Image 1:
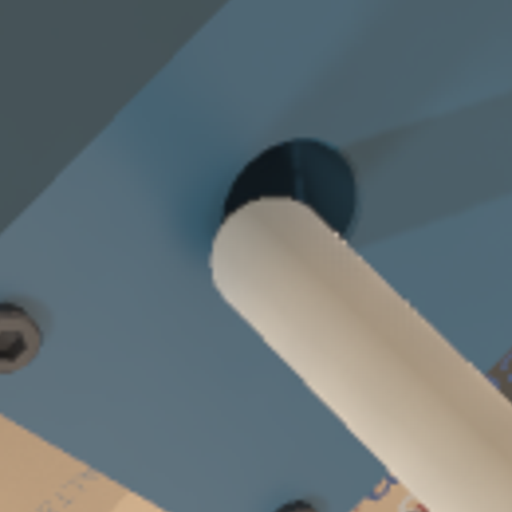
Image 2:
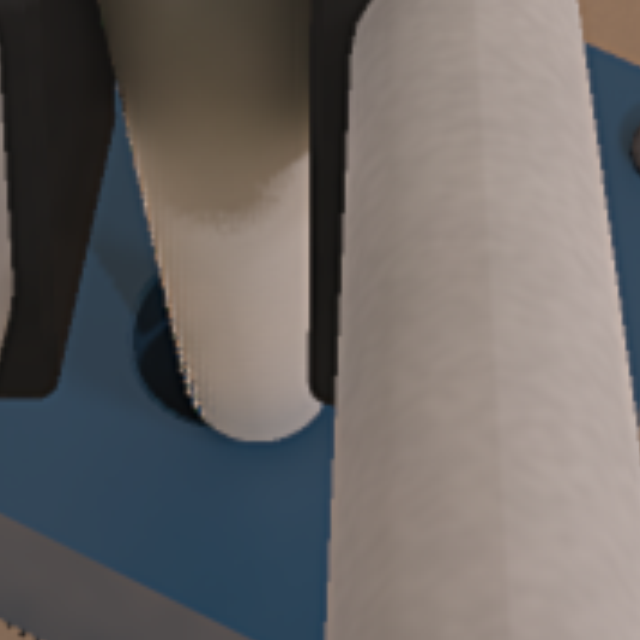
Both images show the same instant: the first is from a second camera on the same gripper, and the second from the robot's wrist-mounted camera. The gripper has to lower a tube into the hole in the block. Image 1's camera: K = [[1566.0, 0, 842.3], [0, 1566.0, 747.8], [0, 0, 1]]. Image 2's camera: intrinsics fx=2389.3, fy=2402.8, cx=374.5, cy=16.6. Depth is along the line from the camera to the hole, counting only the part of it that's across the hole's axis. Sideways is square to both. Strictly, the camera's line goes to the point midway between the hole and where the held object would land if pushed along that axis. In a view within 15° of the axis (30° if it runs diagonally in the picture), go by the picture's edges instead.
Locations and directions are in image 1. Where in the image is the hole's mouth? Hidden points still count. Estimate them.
(294, 211)
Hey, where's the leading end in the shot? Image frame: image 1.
(263, 249)
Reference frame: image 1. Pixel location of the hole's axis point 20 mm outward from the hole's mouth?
(427, 341)
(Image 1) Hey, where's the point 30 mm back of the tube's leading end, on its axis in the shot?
(471, 458)
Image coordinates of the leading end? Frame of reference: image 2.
(259, 371)
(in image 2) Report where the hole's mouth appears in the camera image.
(221, 335)
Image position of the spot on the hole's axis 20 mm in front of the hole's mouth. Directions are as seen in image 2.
(204, 238)
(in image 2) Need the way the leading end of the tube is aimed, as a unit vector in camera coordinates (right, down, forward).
[-0.01, 0.42, 0.91]
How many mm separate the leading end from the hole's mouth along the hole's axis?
2 mm
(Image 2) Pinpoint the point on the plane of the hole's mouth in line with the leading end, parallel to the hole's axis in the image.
(261, 381)
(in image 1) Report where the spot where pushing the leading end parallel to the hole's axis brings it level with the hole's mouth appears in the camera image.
(248, 234)
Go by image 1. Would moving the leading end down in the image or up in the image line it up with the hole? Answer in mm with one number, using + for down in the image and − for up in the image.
-4
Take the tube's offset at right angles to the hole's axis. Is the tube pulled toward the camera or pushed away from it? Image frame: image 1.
pulled
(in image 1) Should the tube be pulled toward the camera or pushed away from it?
pushed
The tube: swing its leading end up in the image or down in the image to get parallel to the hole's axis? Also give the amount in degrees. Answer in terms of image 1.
0°
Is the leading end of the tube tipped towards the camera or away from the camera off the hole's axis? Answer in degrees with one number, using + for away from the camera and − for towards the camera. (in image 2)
0
